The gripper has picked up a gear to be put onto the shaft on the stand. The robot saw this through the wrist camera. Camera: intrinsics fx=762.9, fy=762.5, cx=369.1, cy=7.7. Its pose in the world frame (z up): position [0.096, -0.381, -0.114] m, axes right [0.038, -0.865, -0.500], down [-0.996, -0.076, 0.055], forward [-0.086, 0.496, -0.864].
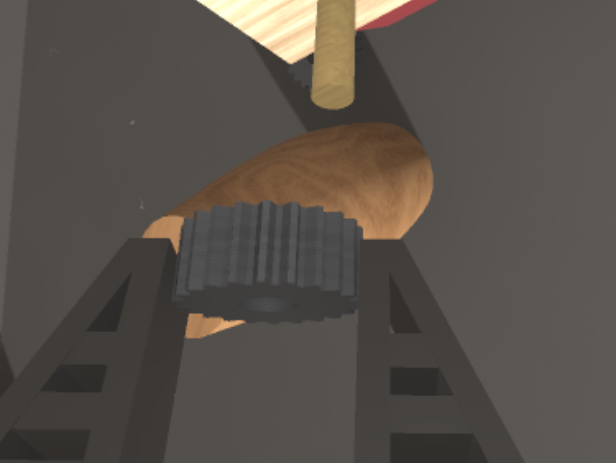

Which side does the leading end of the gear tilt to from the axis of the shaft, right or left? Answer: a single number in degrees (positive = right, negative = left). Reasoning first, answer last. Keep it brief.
Leading end at [273, 230]
10 mm back along its center line: [267, 315]
If it were straight, that would be at [265, 311]
The difference has a component of 1.9 px right
At about 8.65 px/mm, that's 1.9 / 8.65 = 0.2 mm
Its tail end leans asin(0.2 / 10) = 1° that way, so its leading end points left
=> -1
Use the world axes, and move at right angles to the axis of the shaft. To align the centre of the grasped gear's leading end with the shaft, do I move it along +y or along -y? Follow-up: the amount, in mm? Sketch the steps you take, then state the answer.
Move right ≈ 6.7 mm, along [-0.04, -0.83, -0.56]
Move to the far side ≈ 0.4 mm, along [-0.73, 0.40, -0.55]
y: 6.7 × -0.83 + 0.4 × 0.4 = -5.4 mm
=> -y, 5.4 mm
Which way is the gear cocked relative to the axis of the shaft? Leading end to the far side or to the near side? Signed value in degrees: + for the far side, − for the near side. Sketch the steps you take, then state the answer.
Leading end at [273, 230]
10 mm back along its center line: [267, 315]
If it were straight, that would be at [265, 311]
The difference has a component of 4.7 px to the far side
At about 3.15 px/mm, that's 4.7 / 3.15 = 1.5 mm
Its tail end leans asin(1.5 / 10) = 9° that way, so its leading end points to the near side
=> -9
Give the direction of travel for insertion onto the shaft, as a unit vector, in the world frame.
[0.68, 0.39, -0.62]
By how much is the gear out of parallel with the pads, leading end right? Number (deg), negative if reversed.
-1
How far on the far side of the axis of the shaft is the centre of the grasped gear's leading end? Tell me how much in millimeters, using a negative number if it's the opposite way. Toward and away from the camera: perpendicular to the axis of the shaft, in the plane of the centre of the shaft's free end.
-0.4
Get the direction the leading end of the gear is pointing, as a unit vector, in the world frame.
[0.79, 0.34, -0.52]
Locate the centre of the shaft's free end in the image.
[332, 97]
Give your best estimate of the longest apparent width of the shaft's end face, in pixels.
43 px
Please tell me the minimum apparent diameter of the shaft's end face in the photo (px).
25 px
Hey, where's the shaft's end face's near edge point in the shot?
[333, 84]
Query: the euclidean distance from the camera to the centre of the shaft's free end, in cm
11.0 cm
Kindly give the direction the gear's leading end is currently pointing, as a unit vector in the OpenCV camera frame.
[0.00, -0.84, 0.55]
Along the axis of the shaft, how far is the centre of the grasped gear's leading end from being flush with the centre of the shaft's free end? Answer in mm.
20.9 mm
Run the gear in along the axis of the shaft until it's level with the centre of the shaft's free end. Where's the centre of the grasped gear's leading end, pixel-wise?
[285, 92]
